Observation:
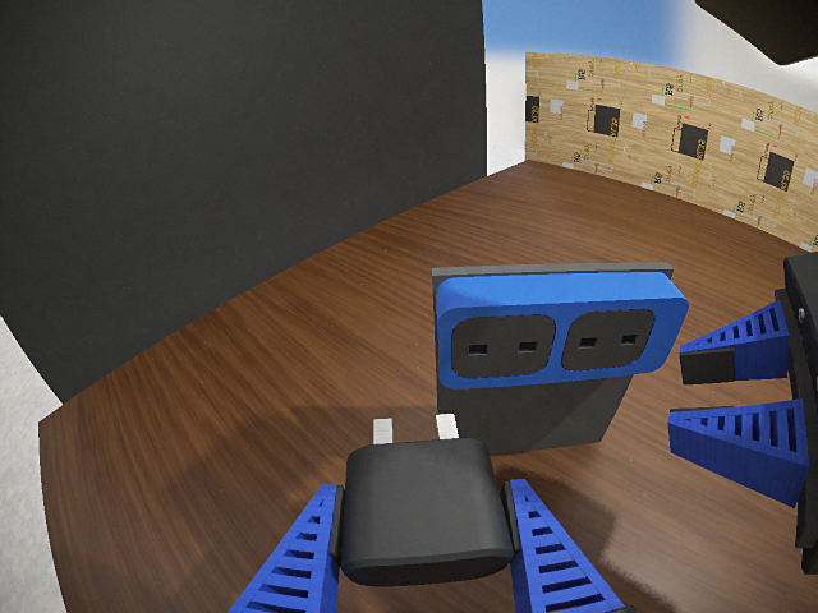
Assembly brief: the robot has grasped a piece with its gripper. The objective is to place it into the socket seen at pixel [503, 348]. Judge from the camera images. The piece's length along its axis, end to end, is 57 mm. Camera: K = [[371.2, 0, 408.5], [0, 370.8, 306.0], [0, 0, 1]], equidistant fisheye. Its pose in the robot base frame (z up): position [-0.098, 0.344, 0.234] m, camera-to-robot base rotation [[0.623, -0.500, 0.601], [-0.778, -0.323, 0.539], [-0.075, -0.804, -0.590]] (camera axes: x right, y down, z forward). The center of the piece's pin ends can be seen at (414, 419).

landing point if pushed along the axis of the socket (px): (415, 351)

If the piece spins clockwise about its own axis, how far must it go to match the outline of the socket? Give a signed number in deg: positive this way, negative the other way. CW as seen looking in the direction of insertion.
-2
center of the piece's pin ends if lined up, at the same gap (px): (517, 415)
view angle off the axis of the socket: 44°

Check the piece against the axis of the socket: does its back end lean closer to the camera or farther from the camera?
closer

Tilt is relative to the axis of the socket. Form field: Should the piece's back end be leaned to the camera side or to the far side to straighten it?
The back end should be leaned 4° to the far side.

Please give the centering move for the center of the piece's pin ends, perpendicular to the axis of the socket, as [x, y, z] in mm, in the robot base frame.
[22.6, -30.0, -0.7]

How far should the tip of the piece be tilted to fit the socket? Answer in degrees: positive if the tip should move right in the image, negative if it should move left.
+6°

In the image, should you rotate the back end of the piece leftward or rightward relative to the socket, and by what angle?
Leftward, 6°

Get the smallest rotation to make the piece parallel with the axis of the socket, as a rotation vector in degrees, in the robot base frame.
[3, -4, -6]
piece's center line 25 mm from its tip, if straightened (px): (412, 481)

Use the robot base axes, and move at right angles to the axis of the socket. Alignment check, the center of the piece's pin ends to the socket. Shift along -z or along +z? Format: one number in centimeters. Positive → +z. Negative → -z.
-0.07
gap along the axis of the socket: 3.57 cm
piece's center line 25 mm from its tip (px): (419, 477)
